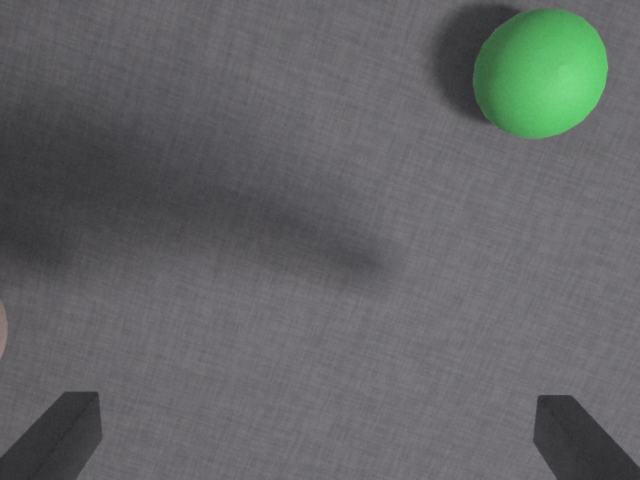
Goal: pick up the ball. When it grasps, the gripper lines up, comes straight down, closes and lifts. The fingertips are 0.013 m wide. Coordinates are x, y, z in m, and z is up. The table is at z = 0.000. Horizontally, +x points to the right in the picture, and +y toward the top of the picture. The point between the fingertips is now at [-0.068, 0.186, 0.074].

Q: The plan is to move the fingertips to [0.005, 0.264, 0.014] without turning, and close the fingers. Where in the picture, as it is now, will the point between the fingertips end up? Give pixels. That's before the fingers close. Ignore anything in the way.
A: [556, 79]

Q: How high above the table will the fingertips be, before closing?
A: 0.014 m

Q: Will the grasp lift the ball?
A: Yes.

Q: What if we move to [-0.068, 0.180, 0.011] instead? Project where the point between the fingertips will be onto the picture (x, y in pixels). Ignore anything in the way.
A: [318, 335]

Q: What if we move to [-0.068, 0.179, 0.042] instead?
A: [318, 381]
